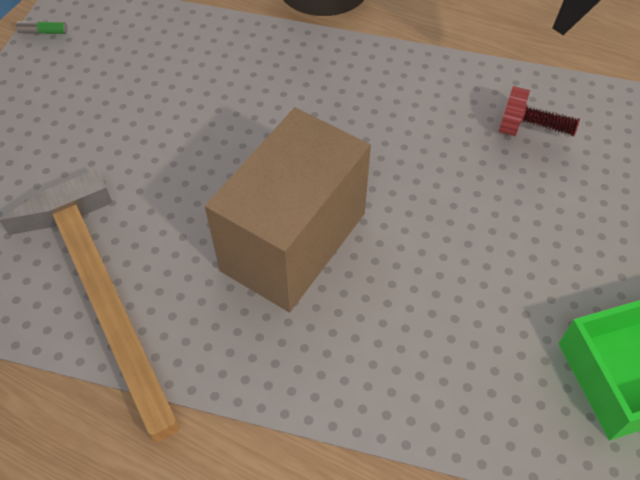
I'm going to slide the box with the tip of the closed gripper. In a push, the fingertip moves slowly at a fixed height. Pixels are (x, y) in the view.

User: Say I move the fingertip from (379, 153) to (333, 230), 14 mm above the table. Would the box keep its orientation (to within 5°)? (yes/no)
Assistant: no
